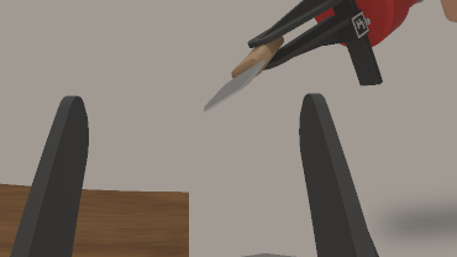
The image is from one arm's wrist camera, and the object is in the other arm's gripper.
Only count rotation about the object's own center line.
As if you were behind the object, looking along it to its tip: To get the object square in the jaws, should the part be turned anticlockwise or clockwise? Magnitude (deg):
14 degrees anticlockwise

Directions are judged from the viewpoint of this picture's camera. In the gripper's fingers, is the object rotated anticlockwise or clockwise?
anticlockwise

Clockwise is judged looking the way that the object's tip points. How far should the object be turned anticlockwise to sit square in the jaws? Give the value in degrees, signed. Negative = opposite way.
14

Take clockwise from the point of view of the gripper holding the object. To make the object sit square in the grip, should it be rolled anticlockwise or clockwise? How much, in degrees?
14 degrees anticlockwise
